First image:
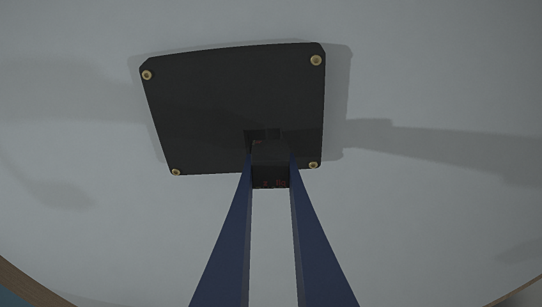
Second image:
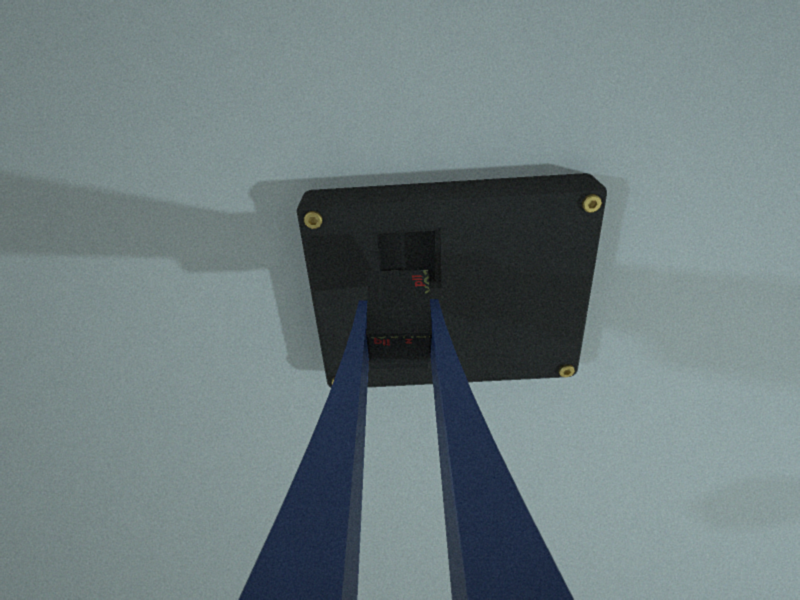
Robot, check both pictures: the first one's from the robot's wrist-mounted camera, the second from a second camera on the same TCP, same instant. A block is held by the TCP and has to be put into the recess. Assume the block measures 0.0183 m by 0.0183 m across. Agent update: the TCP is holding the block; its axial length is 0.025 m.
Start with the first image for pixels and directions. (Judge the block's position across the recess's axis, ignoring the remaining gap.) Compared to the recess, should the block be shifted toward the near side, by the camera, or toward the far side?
Toward the far side, 3 mm.
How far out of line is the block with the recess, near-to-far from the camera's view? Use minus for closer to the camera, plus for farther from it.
-3 mm
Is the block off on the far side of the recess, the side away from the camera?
No
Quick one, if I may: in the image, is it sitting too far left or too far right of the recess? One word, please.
right
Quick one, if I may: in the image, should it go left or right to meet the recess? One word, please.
left
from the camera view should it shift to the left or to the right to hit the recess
to the left
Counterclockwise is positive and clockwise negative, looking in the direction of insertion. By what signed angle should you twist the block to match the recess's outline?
+2°
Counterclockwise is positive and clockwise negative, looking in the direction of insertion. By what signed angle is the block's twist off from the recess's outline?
-2°
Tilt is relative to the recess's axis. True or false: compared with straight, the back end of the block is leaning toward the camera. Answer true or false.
true
